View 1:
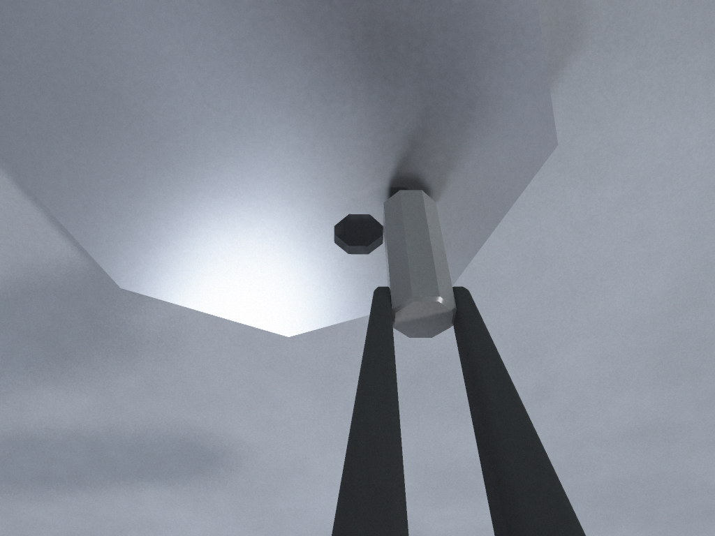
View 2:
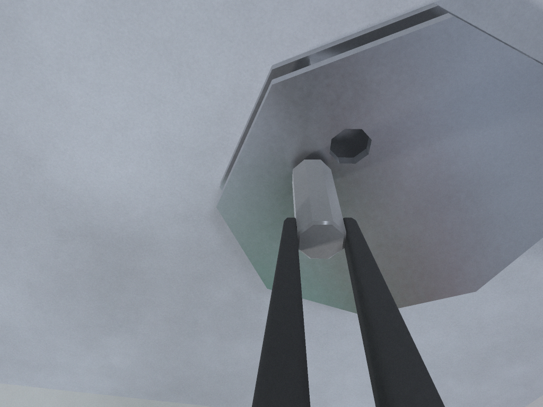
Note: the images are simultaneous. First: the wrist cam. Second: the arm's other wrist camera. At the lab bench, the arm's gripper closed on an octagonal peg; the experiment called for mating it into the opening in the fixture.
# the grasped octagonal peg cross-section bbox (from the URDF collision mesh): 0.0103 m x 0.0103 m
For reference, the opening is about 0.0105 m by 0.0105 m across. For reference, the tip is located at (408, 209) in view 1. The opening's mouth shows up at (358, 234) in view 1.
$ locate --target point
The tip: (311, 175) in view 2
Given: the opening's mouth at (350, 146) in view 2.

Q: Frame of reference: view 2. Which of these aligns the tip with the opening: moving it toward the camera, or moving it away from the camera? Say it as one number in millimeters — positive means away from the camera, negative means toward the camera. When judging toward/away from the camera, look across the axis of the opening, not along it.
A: -4.8
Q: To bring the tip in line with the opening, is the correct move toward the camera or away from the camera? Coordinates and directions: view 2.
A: toward
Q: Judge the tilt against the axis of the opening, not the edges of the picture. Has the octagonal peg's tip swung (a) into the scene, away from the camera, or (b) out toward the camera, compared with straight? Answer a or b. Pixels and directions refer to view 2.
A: a
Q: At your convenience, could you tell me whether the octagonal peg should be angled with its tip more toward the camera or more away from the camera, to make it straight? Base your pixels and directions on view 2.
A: Toward
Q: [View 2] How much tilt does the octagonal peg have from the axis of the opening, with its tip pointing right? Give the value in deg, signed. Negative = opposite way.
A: -1
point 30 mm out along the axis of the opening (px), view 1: (359, 339)
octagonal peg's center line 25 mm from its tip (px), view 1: (421, 303)
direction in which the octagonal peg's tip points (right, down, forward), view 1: [-0.01, -0.71, 0.71]
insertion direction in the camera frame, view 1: [0.00, -0.64, 0.77]
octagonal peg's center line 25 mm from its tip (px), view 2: (319, 231)
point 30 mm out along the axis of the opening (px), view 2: (373, 223)
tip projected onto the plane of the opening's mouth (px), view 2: (310, 171)
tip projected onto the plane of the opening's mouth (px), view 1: (407, 203)
